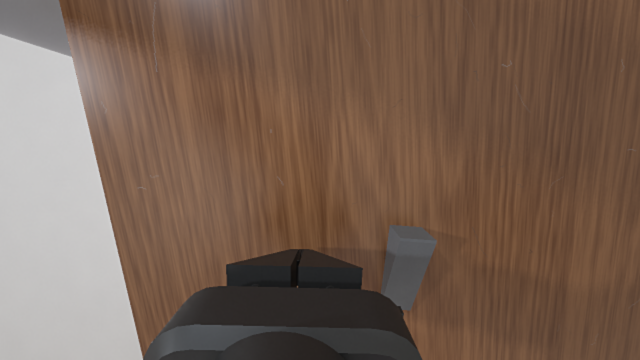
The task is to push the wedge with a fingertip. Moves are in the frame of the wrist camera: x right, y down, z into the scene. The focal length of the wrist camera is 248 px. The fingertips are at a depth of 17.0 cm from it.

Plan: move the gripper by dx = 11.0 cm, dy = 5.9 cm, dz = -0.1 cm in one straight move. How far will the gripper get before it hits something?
All the way

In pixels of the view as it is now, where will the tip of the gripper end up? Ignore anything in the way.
[461, 348]

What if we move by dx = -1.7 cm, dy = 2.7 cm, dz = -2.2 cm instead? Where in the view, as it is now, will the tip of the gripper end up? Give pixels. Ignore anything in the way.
[270, 317]
